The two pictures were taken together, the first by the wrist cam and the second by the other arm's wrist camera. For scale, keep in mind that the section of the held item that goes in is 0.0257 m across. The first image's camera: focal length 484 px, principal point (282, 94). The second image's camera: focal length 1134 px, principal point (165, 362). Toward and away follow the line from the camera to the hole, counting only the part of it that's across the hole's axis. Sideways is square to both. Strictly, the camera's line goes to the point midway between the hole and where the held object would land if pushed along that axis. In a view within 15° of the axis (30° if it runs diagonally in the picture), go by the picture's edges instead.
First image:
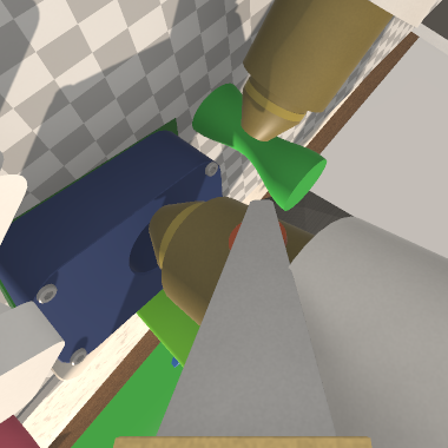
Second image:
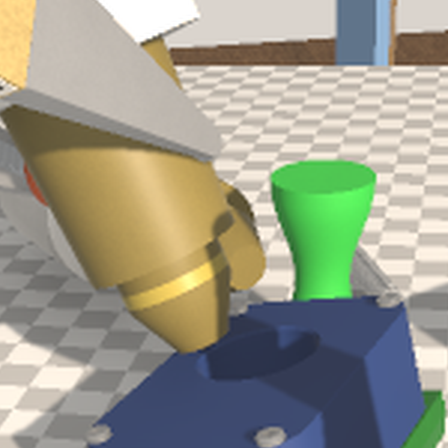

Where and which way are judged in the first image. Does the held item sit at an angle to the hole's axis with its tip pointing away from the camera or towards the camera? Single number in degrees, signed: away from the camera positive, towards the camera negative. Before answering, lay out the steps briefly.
If it were straight, the held item would be seen about 58° from end-on
It's seen about 47° from end-on
Its tail end leans 58 - 47 = 11° towards the camera, so its tip points away from the camera
Answer: 11
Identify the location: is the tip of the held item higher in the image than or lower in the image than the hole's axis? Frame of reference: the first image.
higher
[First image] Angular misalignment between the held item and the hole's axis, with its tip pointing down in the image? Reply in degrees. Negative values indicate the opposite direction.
5
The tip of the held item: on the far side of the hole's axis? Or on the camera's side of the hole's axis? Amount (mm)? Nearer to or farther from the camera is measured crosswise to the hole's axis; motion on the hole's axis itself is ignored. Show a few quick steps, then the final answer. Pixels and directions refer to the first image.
The first image: tip at (164, 222), hole at (162, 240)
The second image: tip at (203, 340), hole at (257, 352)
Let g be the gap along the axis, d the offset away from the first image's camera, and s the offset downward in the first image
s ≈ -5.0 mm
In the first image it looks -3.7 mm out along the axis: 0.86 g + 0.52 d + 0.01 s = -3.7
In the second image it looks -11.6 mm across the axis (right is positive): 0.99 d - 0.17 s = -11.6
Solving: g = 3.4 mm, d = -12.6 mm
Answer: camera's side, 12.6 mm
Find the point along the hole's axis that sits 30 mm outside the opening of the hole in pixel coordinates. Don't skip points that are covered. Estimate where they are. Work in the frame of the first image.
(219, 290)
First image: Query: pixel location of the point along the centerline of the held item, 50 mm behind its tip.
(271, 291)
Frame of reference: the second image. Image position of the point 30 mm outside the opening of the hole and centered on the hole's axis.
(226, 228)
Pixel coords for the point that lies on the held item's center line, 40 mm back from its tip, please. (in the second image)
(130, 183)
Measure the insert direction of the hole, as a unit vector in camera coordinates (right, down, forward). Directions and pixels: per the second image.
[0.26, 0.90, 0.35]
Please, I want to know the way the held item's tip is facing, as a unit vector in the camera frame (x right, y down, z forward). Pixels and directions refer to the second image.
[0.42, 0.88, 0.23]
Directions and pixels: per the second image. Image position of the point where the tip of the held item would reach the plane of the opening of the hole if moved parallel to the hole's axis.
(206, 353)
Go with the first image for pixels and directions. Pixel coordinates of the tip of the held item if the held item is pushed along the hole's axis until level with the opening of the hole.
(158, 217)
